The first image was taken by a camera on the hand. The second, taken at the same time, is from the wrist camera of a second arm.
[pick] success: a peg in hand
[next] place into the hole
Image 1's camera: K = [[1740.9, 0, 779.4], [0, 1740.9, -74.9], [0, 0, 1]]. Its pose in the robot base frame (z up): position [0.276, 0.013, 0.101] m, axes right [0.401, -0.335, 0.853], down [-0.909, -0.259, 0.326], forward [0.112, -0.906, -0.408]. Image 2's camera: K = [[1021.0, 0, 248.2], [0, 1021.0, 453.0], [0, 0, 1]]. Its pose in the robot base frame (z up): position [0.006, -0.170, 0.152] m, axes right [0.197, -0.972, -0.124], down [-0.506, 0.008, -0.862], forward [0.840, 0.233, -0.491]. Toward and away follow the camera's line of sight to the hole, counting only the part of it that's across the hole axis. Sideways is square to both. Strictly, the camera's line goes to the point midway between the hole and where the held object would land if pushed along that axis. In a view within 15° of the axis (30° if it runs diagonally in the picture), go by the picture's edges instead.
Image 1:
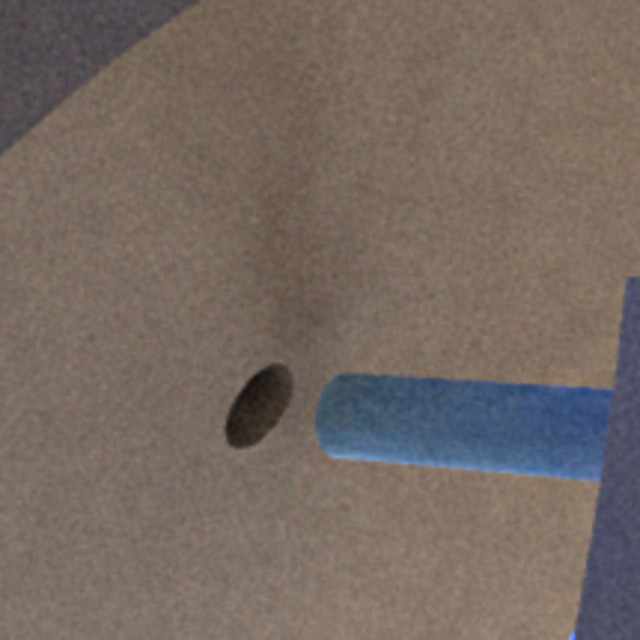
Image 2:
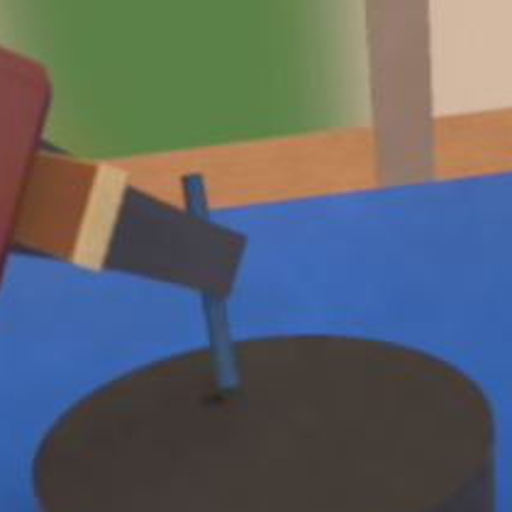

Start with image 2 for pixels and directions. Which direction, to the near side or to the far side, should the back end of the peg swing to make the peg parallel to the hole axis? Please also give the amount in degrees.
23° to the near side
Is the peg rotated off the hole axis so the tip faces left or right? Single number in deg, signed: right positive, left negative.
1
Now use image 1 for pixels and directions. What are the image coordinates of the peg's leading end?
(343, 415)
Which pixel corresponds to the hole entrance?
(260, 406)
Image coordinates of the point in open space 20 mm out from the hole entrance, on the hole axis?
(480, 538)
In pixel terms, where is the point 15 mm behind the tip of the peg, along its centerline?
(512, 428)
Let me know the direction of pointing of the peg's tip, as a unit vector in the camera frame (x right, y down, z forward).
[-0.89, 0.07, 0.45]
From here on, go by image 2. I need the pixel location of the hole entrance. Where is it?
(211, 400)
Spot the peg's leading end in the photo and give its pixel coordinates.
(228, 386)
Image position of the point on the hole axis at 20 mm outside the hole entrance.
(200, 332)
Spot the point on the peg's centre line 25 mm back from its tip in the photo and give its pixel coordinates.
(212, 294)
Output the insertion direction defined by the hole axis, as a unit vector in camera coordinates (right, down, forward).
[0.12, 0.86, 0.49]
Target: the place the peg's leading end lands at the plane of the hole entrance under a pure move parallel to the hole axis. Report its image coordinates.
(230, 398)
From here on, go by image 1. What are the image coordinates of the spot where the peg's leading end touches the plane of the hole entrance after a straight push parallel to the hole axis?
(307, 393)
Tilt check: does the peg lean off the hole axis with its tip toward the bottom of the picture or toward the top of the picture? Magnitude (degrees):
19° down
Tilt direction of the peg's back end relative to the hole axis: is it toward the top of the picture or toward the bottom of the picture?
Up
